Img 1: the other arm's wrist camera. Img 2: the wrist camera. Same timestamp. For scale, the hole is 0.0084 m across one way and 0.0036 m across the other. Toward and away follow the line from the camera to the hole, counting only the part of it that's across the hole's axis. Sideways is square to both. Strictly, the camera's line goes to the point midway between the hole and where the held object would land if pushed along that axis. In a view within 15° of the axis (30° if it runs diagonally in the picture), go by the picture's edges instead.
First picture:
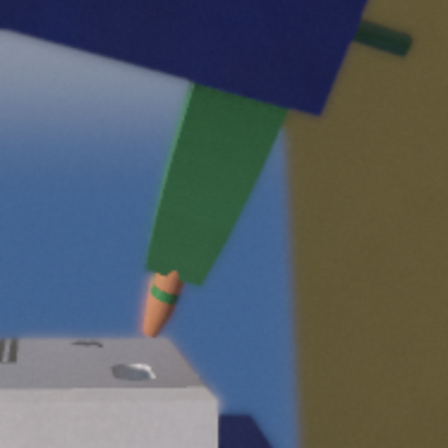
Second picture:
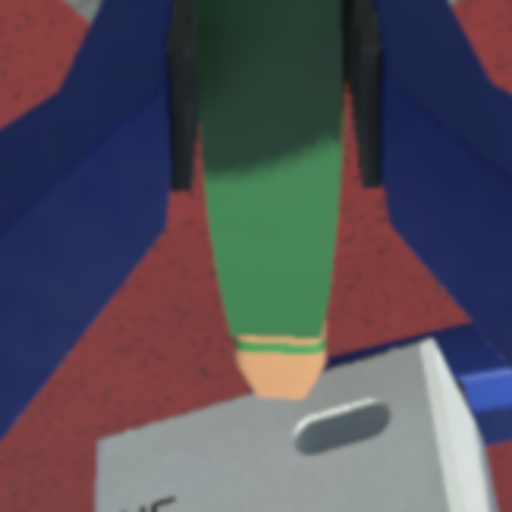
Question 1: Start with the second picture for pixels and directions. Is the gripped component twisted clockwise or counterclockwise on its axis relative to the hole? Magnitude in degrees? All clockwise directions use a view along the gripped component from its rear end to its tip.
Clockwise, 6 deg
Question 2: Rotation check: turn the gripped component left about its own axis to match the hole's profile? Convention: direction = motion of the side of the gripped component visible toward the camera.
No
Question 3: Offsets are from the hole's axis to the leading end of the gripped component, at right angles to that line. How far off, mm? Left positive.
3 mm
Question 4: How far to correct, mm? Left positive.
-3 mm
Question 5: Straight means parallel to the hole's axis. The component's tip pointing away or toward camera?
toward
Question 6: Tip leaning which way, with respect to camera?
Toward the camera.
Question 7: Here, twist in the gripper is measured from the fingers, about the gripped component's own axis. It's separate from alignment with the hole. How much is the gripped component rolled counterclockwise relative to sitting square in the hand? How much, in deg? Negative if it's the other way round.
-6
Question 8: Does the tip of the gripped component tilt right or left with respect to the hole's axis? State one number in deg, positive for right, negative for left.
-25
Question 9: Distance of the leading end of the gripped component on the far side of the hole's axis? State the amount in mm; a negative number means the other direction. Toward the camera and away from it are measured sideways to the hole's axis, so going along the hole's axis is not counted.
+3
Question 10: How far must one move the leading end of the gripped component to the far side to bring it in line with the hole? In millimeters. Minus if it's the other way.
-3
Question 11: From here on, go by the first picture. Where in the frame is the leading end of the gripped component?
[150, 326]
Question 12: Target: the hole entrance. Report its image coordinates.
[131, 371]
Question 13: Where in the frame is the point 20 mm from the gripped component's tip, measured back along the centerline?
[223, 130]
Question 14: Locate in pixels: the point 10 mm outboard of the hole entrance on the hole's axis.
[132, 262]
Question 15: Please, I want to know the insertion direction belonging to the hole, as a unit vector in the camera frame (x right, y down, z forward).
[0.00, 0.99, 0.13]
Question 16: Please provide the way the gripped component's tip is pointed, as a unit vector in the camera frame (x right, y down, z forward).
[-0.28, 0.85, 0.44]
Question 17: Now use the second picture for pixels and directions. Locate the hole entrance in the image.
[341, 427]
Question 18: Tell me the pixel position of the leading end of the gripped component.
[280, 391]
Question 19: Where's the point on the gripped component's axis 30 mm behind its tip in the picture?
[273, 49]
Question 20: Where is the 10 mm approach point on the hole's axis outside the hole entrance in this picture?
[298, 351]
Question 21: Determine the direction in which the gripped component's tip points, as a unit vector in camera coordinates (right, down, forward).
[0.02, 0.96, 0.28]
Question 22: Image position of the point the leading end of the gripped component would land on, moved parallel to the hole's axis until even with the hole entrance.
[296, 418]
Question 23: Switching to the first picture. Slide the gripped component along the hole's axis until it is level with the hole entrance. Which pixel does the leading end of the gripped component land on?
[150, 364]
